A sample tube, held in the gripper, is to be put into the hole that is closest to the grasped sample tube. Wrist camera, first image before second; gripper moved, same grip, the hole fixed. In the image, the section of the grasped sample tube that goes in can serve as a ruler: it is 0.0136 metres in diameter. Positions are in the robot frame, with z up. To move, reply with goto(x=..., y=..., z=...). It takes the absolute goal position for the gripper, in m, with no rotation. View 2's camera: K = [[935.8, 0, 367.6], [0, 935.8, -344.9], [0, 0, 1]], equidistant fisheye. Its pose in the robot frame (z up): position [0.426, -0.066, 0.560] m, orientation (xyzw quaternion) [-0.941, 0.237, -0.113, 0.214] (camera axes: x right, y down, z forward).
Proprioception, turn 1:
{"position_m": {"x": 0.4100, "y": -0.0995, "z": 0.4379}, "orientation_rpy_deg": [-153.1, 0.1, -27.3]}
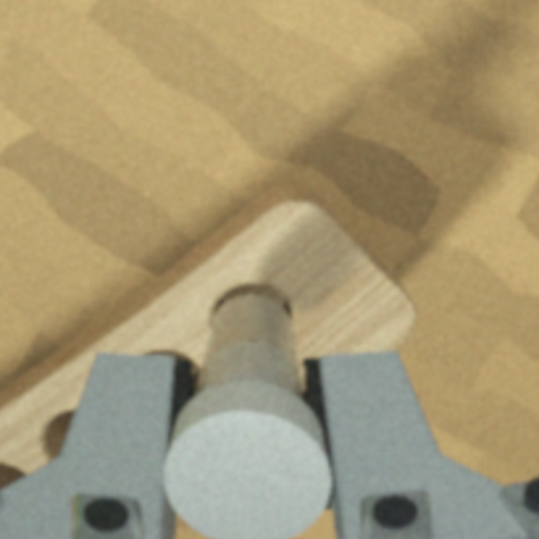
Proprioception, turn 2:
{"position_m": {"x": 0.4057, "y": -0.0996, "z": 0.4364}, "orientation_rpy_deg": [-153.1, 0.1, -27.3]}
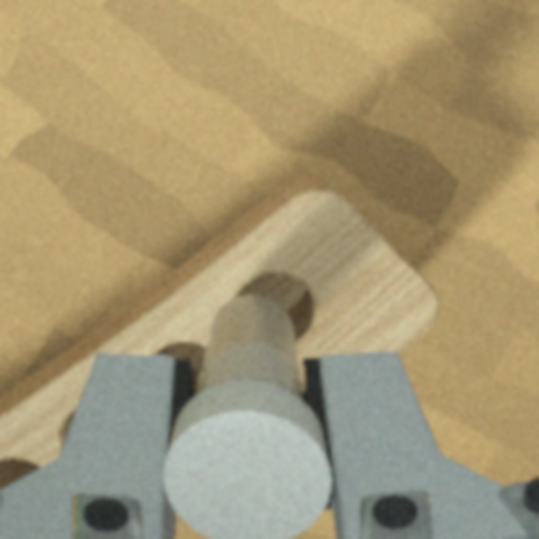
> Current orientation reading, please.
[-153.1, 0.1, -27.3]
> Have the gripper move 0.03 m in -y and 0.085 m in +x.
goto(x=0.4907, y=-0.1296, z=0.4364)
